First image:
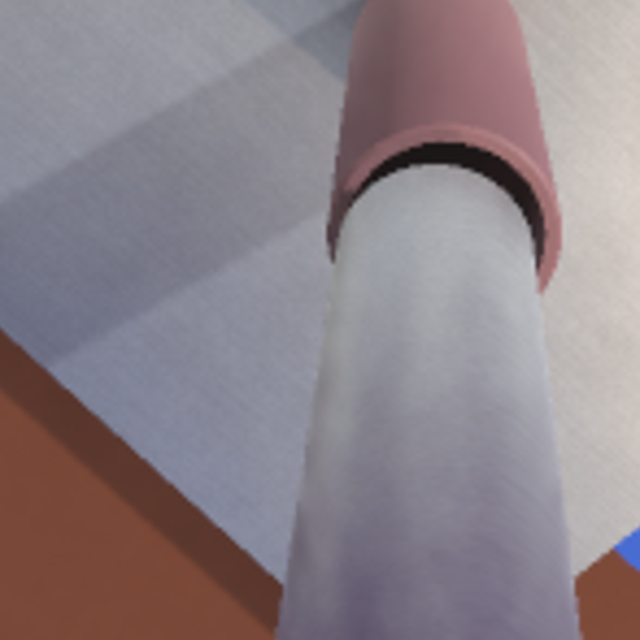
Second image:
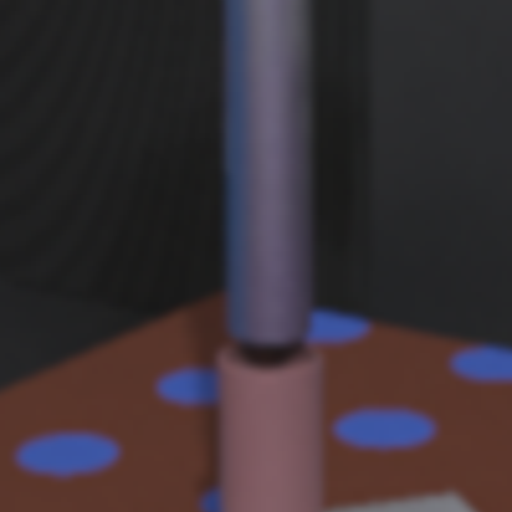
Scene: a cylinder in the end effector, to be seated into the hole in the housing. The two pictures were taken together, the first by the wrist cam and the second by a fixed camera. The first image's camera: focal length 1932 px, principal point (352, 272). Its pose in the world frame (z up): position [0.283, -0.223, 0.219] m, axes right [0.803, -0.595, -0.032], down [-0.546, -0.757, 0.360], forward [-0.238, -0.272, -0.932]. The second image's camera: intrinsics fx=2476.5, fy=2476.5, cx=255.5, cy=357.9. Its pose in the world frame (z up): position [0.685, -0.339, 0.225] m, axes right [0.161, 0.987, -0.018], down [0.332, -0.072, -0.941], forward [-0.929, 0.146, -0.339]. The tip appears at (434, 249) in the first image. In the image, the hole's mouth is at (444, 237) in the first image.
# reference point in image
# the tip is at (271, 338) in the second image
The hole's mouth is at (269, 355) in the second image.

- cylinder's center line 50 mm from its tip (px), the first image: (429, 550)
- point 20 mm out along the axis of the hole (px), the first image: (447, 330)
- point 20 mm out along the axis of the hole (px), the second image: (267, 253)
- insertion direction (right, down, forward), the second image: [0.02, 0.94, 0.34]
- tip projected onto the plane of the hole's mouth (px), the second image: (271, 354)
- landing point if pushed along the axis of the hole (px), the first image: (434, 237)
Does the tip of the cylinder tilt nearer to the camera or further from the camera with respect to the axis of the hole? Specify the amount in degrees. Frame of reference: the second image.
nearer, 1 deg
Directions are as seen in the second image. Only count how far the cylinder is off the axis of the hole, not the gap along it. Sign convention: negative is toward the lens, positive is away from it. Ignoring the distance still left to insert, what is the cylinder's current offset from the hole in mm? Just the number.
0.7
